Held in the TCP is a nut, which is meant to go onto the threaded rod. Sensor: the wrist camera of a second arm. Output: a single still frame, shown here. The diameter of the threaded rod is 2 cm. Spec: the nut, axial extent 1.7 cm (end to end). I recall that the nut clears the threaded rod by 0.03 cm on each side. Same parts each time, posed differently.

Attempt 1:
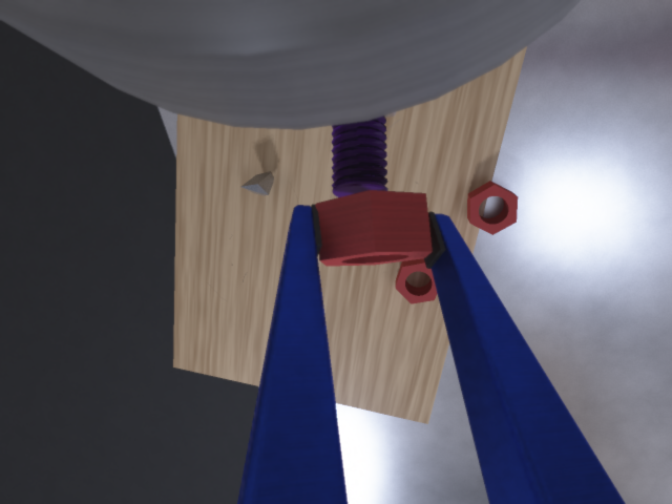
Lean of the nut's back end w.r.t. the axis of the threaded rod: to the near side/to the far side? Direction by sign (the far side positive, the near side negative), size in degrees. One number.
1
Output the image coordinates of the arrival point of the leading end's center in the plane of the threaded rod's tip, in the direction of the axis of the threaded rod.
(370, 179)

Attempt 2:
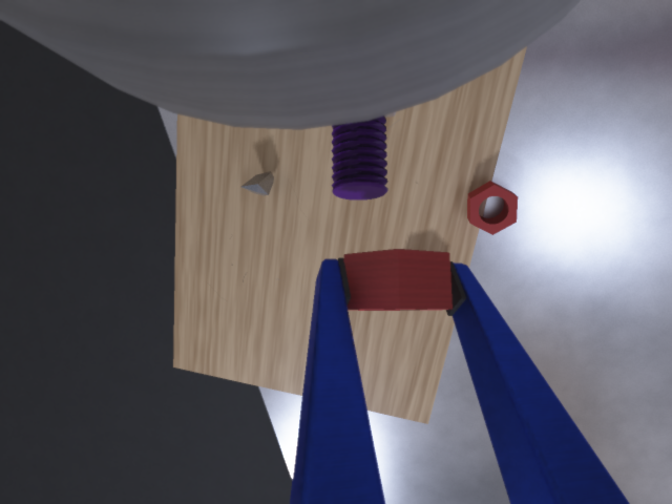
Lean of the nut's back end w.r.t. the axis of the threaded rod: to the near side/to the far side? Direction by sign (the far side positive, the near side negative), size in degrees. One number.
0
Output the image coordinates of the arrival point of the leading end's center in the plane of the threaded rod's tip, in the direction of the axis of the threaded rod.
(393, 188)

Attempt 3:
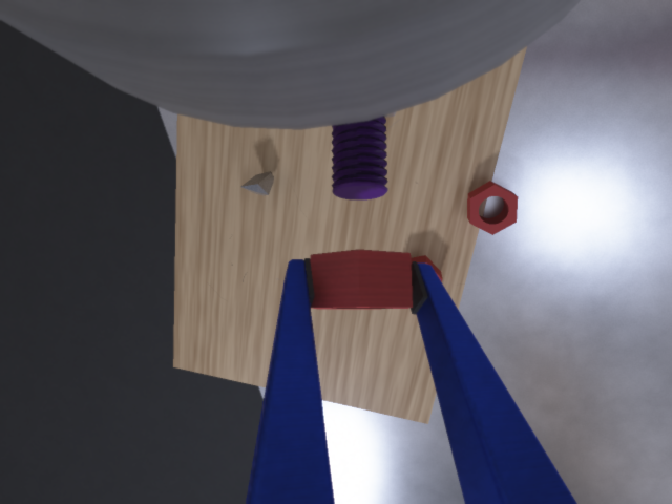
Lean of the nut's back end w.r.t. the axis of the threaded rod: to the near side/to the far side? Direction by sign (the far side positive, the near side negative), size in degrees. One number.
0
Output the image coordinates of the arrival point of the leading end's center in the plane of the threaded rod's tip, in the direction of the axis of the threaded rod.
(360, 193)

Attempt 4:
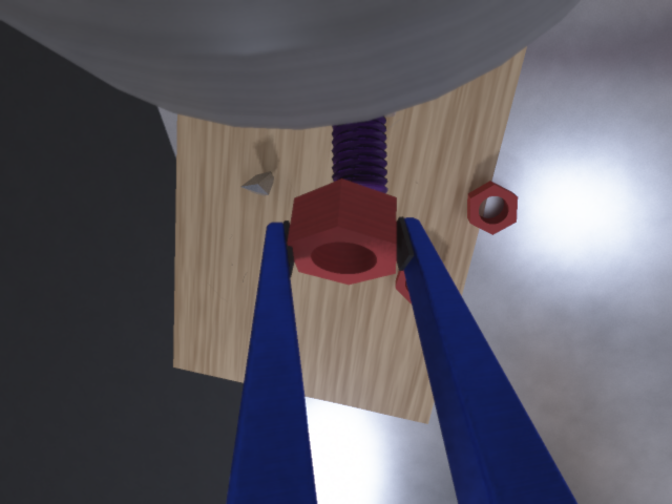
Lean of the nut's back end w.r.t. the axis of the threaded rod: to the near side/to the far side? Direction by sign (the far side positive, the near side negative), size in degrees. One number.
-21
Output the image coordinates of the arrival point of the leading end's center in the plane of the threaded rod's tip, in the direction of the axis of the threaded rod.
(346, 187)

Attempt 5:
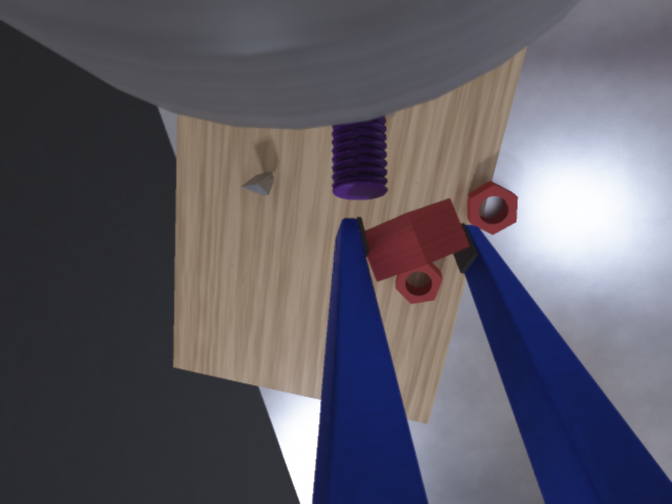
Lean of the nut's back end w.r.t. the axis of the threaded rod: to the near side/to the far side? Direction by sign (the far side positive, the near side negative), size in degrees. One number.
8
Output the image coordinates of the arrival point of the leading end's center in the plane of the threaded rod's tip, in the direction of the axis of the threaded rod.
(400, 194)

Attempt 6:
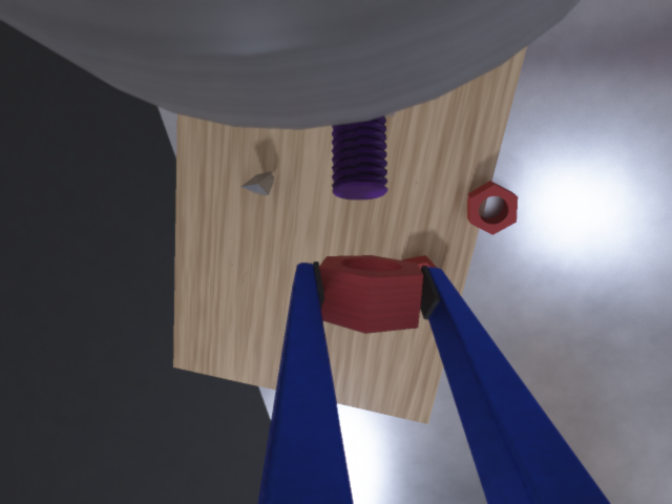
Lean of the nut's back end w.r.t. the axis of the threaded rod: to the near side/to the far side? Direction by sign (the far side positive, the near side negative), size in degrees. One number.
18
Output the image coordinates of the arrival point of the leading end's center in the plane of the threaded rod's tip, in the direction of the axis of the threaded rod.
(369, 189)

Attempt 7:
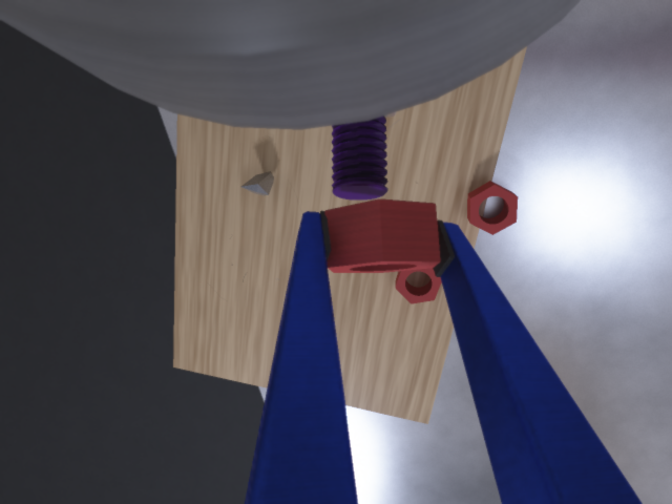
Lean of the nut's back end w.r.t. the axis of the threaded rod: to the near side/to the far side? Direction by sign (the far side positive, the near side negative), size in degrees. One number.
1
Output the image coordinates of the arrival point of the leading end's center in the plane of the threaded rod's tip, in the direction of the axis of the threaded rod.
(378, 180)

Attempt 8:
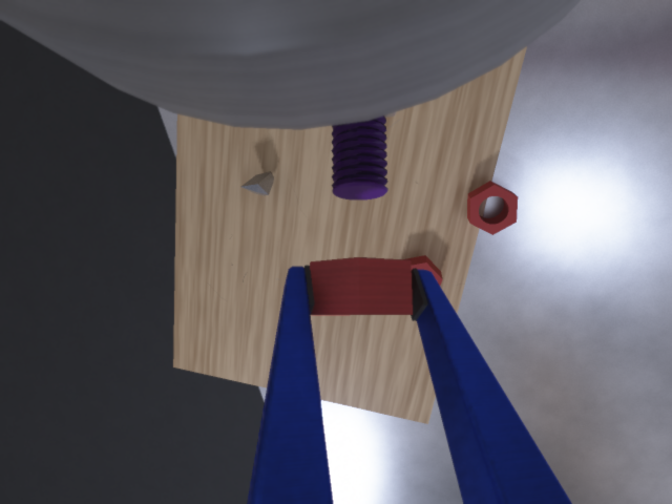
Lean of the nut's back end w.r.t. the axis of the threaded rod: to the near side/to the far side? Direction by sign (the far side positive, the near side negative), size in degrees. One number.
0
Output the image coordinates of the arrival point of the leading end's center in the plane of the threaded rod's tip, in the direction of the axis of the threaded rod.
(359, 193)
